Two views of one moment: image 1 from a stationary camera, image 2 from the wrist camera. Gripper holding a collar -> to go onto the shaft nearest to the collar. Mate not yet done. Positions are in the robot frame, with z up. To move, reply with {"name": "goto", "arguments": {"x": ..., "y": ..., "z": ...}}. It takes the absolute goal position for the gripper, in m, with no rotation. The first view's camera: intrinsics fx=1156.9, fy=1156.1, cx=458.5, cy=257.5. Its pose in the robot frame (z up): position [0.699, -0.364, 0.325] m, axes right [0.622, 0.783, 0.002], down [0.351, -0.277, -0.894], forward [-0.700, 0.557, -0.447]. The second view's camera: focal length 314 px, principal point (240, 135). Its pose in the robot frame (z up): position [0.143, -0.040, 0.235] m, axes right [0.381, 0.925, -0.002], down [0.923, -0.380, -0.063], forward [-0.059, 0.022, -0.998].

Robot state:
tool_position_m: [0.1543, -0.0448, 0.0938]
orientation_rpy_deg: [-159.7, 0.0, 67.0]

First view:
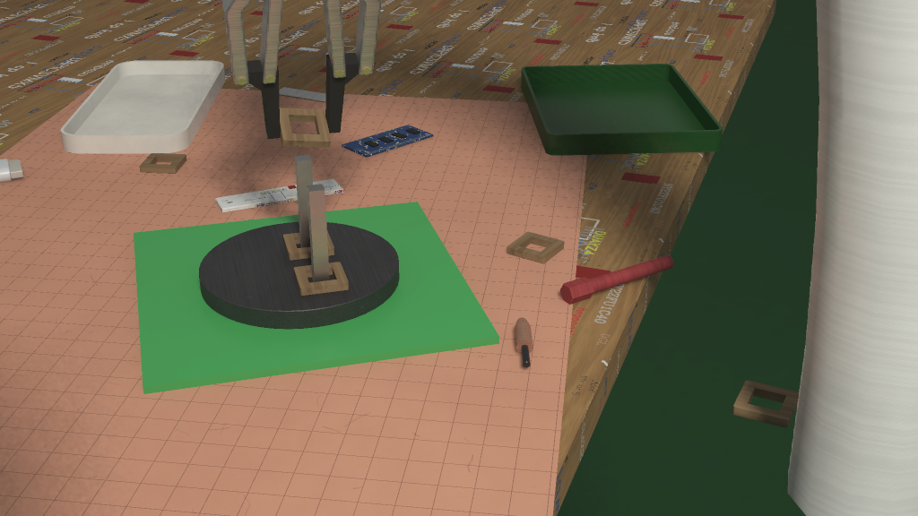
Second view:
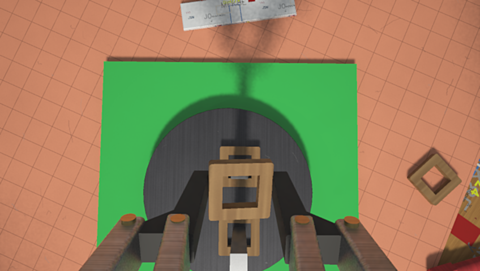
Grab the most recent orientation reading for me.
[-159.7, 0.0, 67.0]

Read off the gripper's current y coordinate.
-0.0448 m
